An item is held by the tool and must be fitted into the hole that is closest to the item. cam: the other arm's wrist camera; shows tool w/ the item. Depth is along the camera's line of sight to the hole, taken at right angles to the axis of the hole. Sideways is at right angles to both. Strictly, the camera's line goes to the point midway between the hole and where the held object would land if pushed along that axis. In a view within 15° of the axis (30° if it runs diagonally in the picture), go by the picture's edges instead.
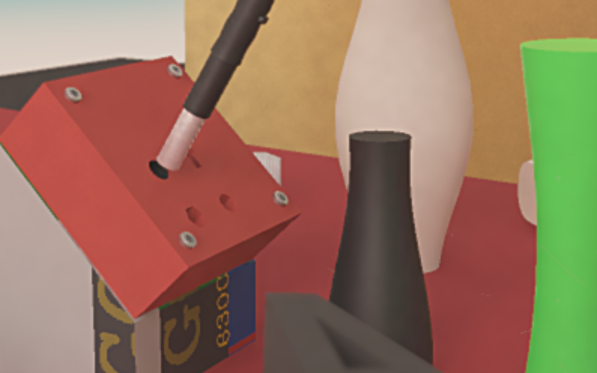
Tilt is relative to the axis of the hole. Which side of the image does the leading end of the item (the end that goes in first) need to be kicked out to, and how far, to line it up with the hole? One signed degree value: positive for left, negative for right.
14°
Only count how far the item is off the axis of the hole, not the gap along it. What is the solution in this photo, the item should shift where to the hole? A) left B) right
A
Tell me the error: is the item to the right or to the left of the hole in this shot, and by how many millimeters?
To the right, 1 millimeter
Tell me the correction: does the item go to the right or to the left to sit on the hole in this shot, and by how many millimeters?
To the left, 1 millimeter
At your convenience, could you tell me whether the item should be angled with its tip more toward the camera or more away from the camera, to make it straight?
Away
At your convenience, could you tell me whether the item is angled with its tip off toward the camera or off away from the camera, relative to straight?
Toward
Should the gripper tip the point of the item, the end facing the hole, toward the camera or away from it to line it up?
Away from it
